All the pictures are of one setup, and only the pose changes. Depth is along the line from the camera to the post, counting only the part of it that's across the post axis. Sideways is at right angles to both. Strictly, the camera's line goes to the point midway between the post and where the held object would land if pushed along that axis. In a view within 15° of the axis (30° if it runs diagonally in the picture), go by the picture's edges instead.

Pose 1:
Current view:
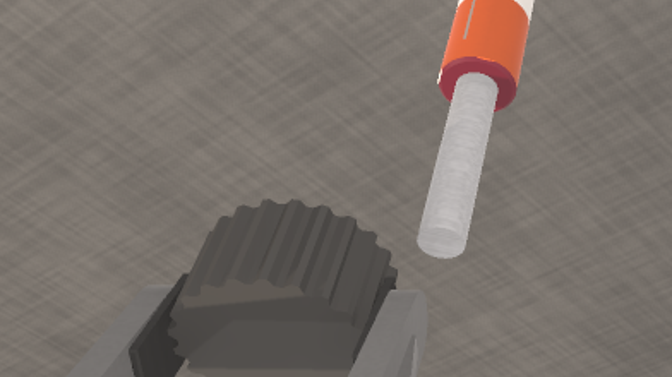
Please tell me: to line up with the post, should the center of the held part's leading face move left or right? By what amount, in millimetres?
18 mm right
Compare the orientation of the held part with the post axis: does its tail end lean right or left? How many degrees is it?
1° left

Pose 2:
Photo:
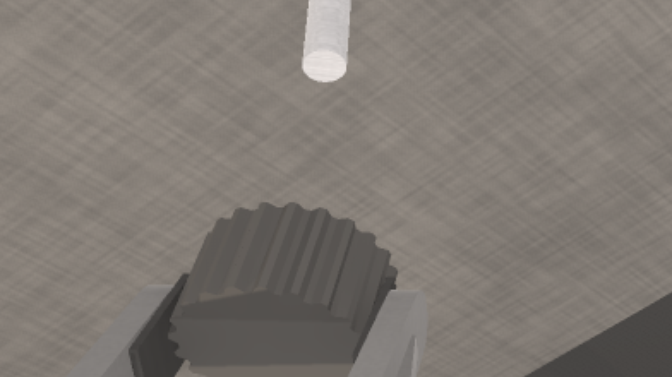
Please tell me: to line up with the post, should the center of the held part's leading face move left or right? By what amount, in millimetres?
1 mm right
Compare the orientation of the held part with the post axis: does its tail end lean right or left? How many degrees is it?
11° left

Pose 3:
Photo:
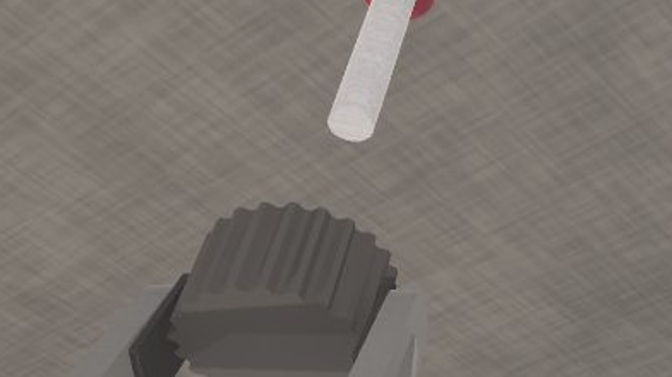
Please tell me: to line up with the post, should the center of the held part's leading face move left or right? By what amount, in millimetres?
0 mm
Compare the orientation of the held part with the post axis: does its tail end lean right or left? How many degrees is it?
0°

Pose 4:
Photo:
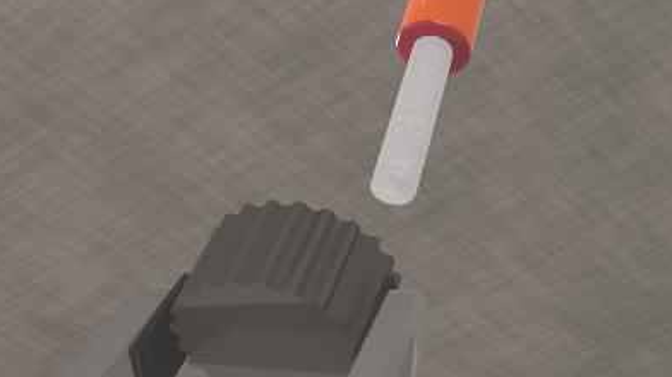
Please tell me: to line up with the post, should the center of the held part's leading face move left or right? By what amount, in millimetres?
8 mm right
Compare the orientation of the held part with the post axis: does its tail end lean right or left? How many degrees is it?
5° left

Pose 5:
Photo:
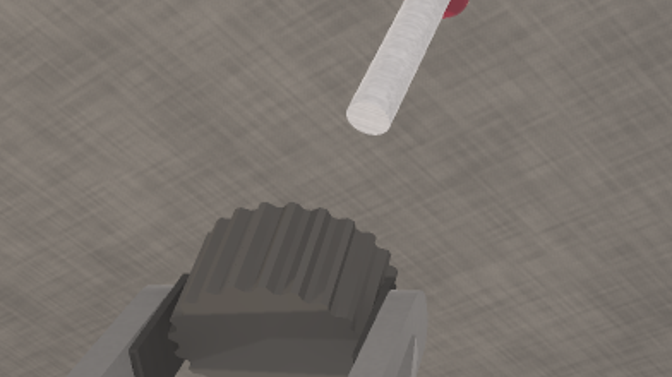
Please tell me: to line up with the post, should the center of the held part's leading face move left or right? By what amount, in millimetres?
1 mm left
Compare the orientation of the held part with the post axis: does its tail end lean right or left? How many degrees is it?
6° right

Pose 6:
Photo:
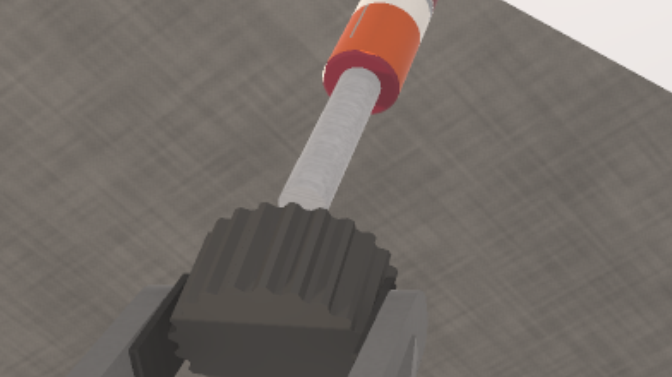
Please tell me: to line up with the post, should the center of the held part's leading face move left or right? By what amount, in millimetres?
3 mm left
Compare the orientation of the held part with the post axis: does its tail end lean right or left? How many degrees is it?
4° right

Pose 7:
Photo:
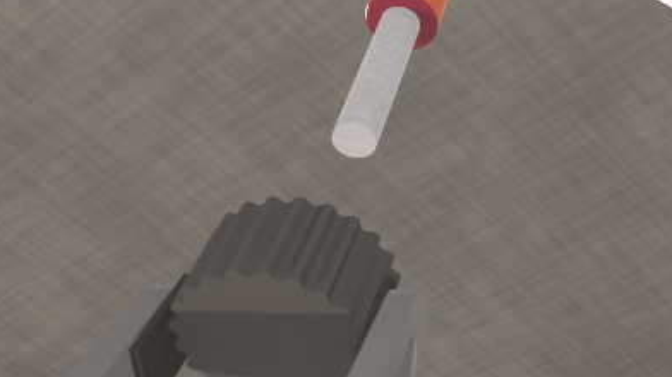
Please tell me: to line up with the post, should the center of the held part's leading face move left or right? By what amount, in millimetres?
0 mm
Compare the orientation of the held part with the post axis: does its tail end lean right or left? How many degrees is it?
3° left

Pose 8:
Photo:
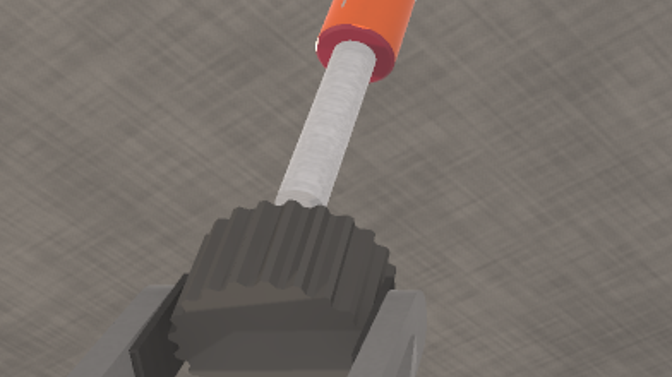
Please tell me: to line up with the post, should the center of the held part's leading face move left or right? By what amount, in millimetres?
3 mm left
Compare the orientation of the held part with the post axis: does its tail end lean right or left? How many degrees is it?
1° right
